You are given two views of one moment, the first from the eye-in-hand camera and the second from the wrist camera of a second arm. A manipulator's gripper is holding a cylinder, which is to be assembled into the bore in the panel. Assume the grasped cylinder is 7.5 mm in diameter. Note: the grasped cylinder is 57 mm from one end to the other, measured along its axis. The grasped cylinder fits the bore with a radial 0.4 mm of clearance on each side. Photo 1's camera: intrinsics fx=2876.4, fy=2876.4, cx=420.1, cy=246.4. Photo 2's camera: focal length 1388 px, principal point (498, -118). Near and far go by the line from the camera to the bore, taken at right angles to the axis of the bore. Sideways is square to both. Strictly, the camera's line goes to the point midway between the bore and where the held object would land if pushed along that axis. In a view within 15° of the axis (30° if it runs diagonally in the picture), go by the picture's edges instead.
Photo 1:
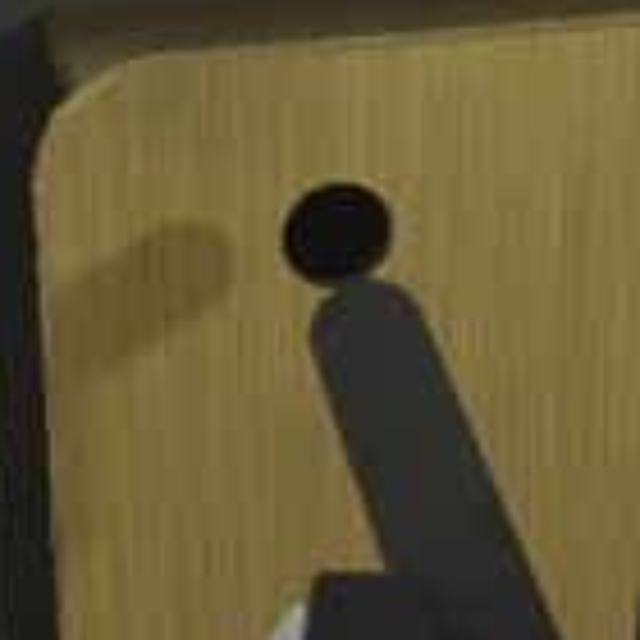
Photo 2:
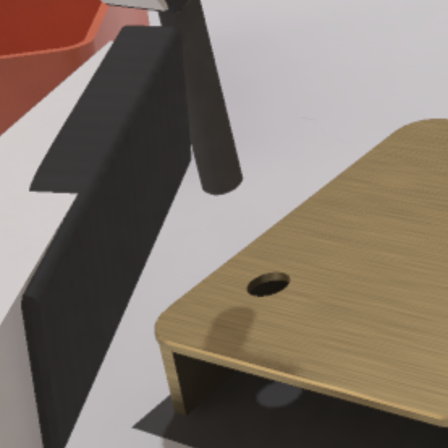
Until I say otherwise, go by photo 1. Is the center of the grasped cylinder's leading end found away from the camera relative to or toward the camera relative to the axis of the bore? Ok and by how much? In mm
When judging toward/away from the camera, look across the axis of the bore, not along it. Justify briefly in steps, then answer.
Photo 1: leading end at (365, 328), bore at (337, 235)
Photo 2: leading end at (223, 185), bore at (268, 284)
Let g be the gap along the axis, d the offset away from photo 1's camera, and s the offset to the right in photo 1
s ≈ -1.5 mm
In photo 1 it looks 6.0 mm out along the axis: 0.45 g + 0.89 d + 0.01 s = 6.0
In photo 2 it looks 18.8 mm out along the axis: 0.87 g - 0.16 d + 0.46 s = 18.8
Solving: g = 21.6 mm, d = -4.2 mm
=> 4.2 mm toward
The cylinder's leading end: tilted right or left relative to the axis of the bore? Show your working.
Leading end at (365, 328)
30 mm back along its center line: (458, 572)
If it were straight, that would be at (493, 555)
The difference has a component of 38.3 px left
At about 18.35 px/mm, that's 38.3 / 18.35 = 2.1 mm
Its back end leans asin(2.1 / 30) = 4° that way, so its leading end points right
=> right
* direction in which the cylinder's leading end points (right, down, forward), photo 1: [-0.19, -0.42, 0.89]
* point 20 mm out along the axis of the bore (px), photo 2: (248, 187)
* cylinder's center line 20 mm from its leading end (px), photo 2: (199, 88)
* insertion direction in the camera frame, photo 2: [0.14, 0.95, 0.26]
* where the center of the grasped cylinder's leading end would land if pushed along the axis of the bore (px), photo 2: (245, 290)
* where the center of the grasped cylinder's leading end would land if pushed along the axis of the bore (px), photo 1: (293, 200)
